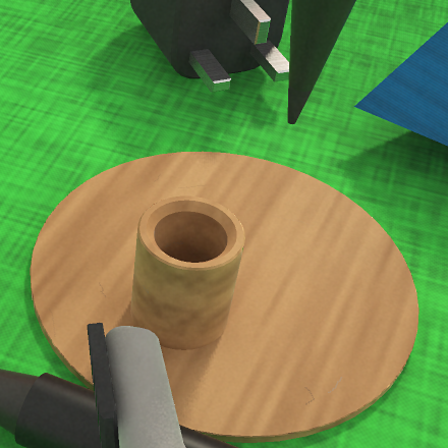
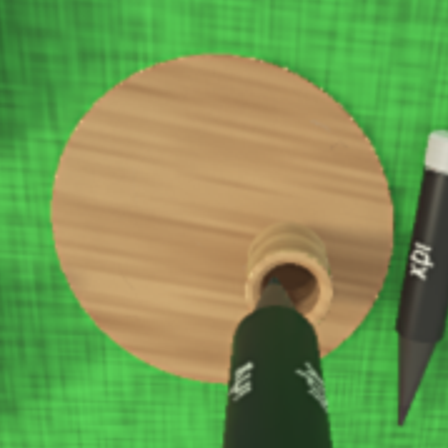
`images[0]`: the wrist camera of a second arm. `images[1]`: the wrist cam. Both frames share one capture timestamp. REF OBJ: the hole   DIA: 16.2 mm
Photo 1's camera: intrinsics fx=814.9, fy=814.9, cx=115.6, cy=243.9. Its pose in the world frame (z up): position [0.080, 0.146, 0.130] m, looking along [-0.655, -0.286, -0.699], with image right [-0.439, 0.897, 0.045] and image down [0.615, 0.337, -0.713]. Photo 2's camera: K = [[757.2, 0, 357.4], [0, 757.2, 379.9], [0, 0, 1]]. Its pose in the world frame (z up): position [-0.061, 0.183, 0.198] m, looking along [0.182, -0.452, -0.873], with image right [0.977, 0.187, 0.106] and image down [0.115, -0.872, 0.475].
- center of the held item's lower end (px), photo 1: (291, 122)
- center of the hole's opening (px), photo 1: (191, 230)
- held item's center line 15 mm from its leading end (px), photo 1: (309, 53)
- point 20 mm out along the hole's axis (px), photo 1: (202, 157)
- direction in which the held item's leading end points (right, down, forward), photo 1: [-0.06, 0.71, 0.70]
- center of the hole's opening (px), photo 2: (289, 294)
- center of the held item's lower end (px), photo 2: (274, 280)
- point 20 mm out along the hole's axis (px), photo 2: (292, 325)
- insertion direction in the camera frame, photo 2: [-0.11, -0.48, 0.87]
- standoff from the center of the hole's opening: 29.8 mm
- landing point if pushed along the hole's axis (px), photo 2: (272, 238)
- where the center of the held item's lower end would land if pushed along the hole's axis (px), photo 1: (264, 234)
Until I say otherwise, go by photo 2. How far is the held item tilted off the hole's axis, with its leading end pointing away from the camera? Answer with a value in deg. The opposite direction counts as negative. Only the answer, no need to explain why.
1
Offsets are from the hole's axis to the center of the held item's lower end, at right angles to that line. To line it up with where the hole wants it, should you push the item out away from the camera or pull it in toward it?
Push out
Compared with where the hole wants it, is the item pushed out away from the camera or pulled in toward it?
Pulled in
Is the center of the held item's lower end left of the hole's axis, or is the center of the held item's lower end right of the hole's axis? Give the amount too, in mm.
3.6 mm left
